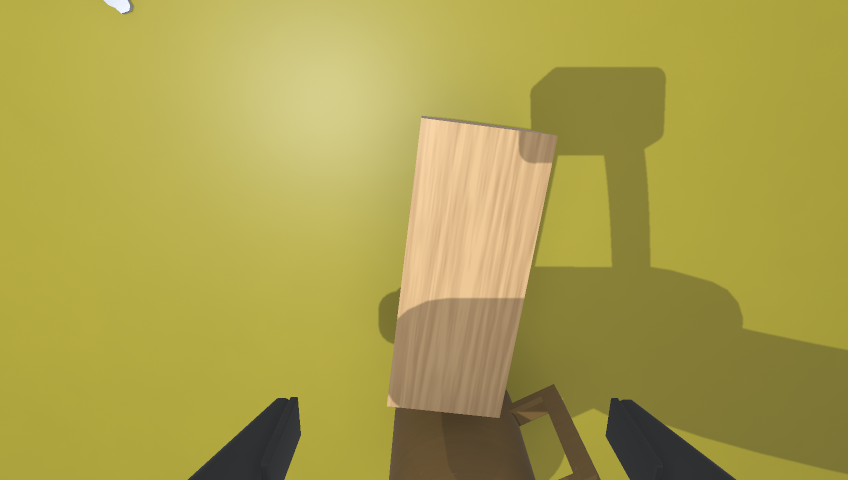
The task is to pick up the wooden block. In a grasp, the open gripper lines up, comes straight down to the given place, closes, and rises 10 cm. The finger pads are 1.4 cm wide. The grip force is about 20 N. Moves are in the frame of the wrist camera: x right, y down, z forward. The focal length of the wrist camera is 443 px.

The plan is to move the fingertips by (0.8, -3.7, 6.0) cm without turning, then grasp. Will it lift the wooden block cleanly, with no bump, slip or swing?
Yes

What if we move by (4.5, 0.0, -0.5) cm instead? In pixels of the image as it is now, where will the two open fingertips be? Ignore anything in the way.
(451, 422) and (770, 424)

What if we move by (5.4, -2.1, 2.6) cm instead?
(472, 328) and (728, 329)

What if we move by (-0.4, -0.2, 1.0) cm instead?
(296, 396) and (581, 397)

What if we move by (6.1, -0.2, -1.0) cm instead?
(510, 420) and (841, 422)

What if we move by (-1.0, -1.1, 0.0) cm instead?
(264, 379) and (572, 381)

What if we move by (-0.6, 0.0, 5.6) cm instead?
(322, 363) and (539, 364)
